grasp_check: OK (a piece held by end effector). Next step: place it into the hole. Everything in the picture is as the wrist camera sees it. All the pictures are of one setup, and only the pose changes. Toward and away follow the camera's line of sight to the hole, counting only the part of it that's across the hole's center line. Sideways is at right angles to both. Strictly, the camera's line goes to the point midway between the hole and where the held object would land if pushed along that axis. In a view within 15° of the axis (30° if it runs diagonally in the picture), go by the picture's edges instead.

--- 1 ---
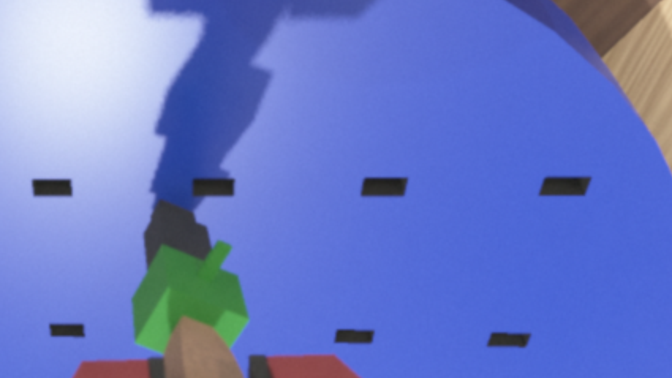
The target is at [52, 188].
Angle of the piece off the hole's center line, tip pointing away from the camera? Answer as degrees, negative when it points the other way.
13
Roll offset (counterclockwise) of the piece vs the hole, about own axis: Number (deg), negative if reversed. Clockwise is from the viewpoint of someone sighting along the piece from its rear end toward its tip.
-27

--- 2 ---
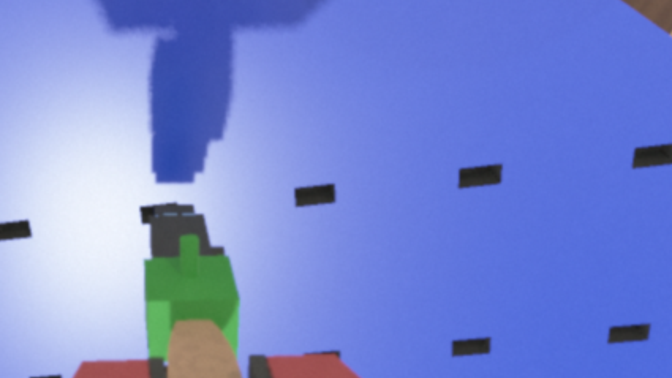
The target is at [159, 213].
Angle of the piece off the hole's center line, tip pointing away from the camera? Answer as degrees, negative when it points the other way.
0
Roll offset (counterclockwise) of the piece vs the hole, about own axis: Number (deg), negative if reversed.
-6

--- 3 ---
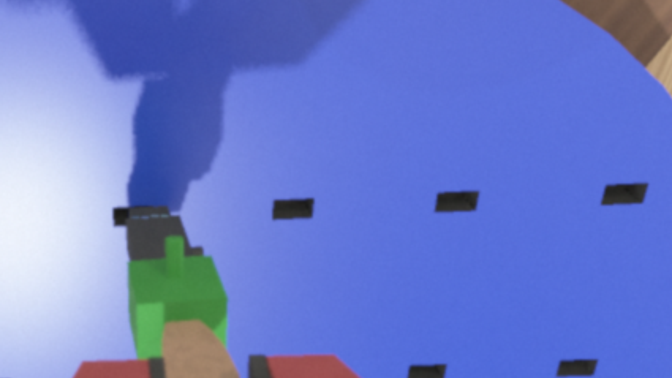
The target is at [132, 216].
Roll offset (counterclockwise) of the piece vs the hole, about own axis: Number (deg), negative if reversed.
1

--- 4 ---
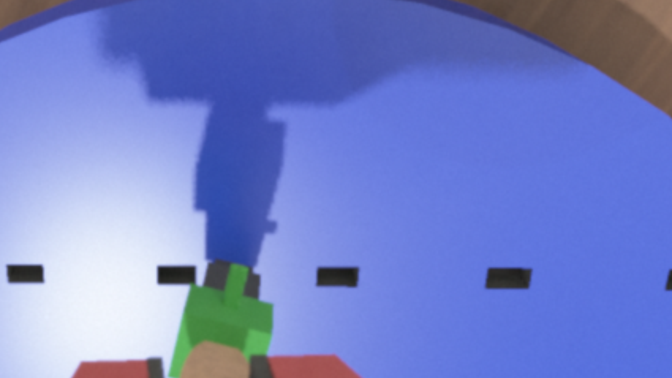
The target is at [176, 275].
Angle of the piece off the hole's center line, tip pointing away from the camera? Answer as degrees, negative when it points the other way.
6
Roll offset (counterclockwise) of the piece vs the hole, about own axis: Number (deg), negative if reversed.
-12

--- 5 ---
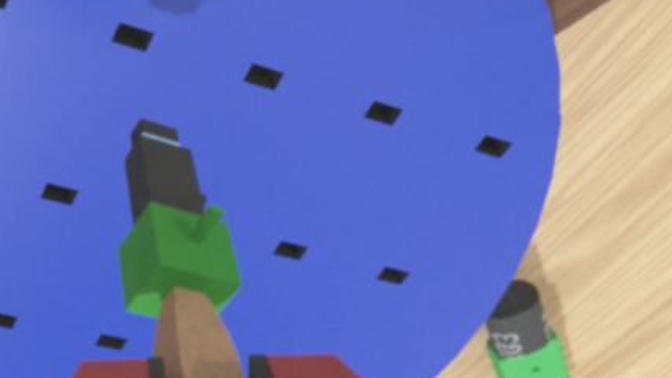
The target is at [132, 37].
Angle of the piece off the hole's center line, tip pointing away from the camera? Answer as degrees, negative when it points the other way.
-6
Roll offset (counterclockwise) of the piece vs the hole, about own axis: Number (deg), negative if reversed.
-1

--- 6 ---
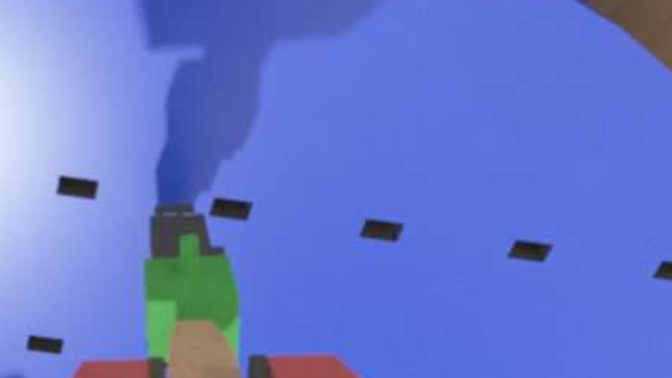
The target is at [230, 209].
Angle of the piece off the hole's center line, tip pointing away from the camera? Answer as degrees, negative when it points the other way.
5
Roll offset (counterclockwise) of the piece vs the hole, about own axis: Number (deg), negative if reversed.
13

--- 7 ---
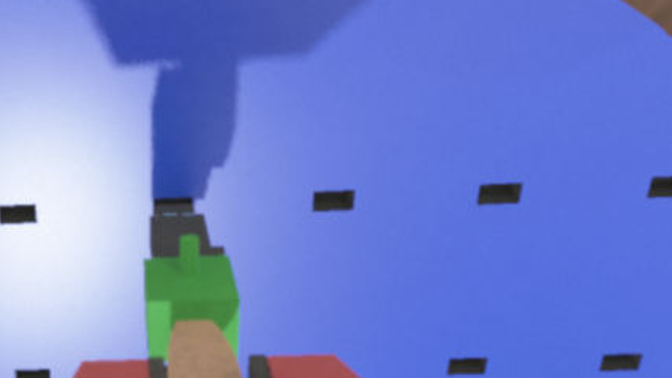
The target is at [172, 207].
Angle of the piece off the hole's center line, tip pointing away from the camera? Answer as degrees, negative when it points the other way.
0
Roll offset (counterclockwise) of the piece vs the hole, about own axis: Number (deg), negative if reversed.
0

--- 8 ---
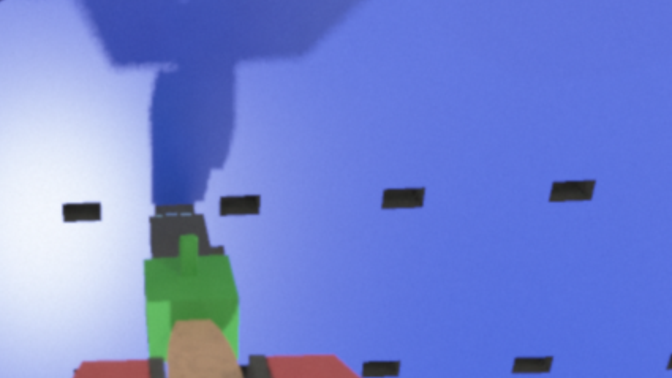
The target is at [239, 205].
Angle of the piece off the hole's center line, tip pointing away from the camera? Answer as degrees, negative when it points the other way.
0
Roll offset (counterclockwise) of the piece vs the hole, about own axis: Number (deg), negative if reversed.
1
